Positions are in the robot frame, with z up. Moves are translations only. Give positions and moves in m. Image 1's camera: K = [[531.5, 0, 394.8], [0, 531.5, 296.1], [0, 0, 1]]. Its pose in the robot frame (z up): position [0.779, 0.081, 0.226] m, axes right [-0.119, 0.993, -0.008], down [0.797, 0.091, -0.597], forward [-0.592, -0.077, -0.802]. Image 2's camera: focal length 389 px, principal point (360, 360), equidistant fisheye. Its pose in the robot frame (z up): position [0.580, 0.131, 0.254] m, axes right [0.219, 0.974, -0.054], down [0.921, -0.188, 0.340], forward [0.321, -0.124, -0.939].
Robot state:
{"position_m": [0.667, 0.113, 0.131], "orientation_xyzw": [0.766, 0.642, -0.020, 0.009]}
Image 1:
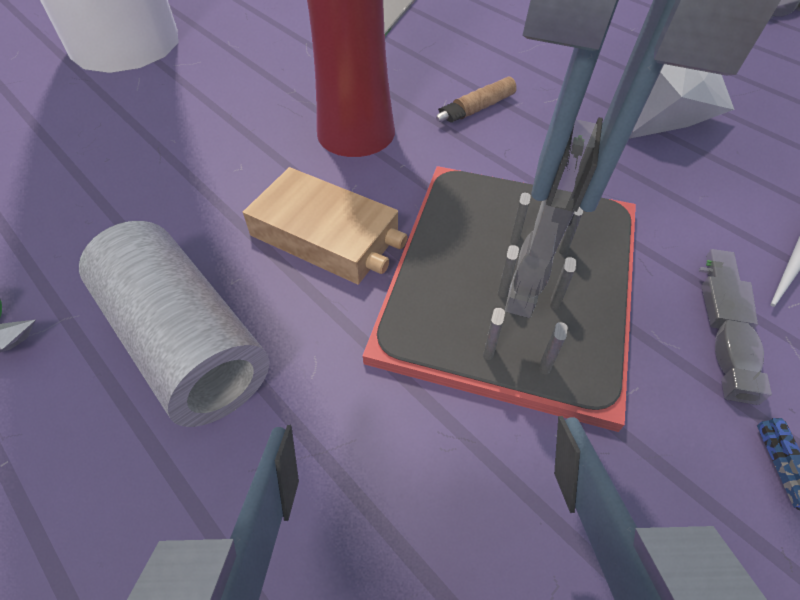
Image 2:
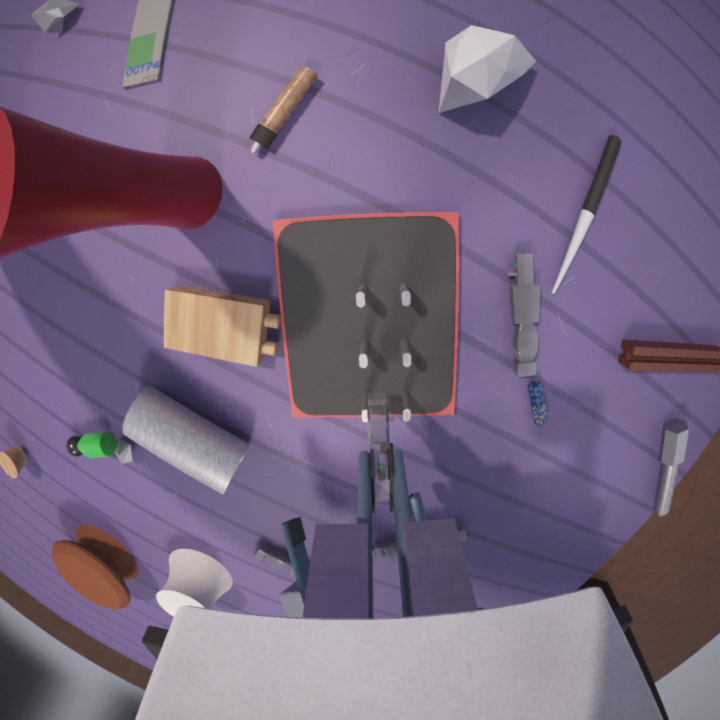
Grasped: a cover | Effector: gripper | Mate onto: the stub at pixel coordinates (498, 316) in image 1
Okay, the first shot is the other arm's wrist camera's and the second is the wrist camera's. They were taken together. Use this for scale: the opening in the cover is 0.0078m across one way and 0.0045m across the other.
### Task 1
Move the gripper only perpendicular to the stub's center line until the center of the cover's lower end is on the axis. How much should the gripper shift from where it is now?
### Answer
[0.007, -0.007, 0.000]
